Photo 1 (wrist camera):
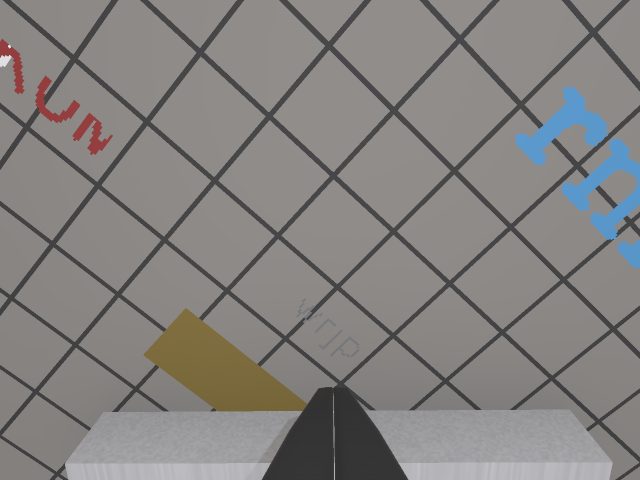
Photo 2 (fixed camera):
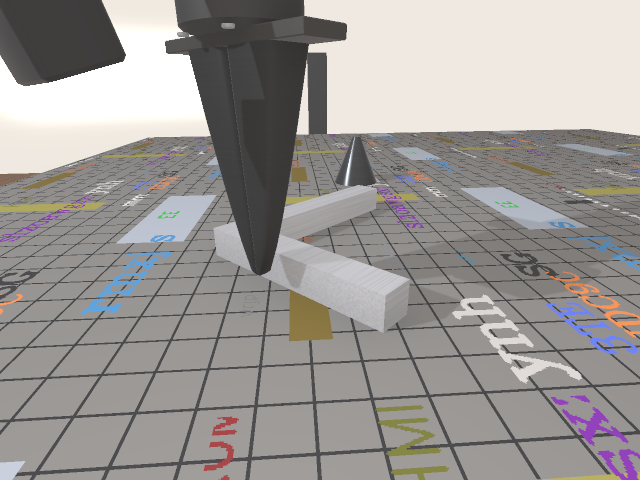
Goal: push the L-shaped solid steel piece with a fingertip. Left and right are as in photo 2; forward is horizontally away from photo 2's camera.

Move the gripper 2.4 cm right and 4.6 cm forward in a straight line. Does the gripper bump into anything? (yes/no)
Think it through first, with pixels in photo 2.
Path of the gripper's tip: (261, 272) to (306, 242)
Height above the table: 1.5 cm to 1.5 cm
After 1.3 cm, a finger hits the L-shaped solid steel piece at (283, 255).
Answer: yes
